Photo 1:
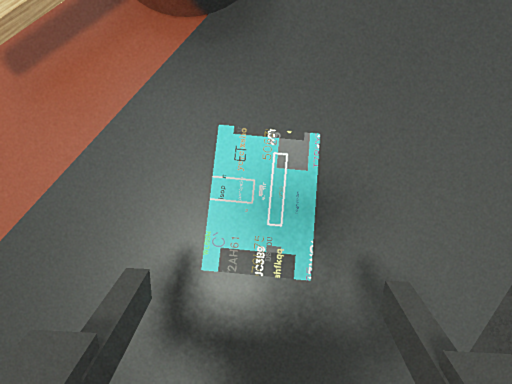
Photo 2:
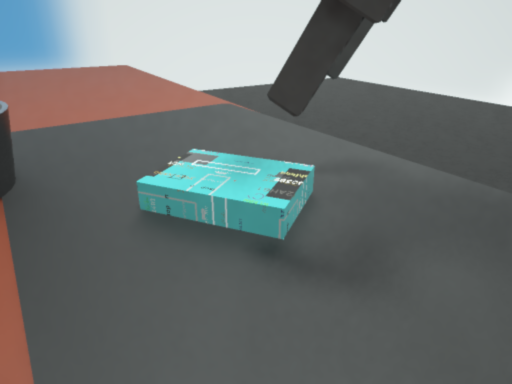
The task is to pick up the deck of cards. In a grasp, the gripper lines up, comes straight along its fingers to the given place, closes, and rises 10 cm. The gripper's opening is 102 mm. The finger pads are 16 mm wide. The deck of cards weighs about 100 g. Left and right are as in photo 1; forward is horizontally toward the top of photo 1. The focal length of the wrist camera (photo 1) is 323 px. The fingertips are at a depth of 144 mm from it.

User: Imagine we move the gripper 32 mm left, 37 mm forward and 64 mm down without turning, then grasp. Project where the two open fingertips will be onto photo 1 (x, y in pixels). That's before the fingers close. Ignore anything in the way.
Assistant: (137, 215) and (291, 222)

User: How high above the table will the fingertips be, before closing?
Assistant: 12 mm

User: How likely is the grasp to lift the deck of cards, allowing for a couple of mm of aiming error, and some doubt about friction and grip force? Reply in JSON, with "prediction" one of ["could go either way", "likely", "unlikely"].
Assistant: {"prediction": "unlikely"}

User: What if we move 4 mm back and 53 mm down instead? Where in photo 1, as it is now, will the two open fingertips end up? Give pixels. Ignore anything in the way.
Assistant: (179, 279) and (347, 287)

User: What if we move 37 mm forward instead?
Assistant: (156, 199) and (375, 209)

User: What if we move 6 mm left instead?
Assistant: (138, 281) and (367, 292)

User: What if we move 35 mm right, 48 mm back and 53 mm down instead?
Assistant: (236, 357) and (412, 366)
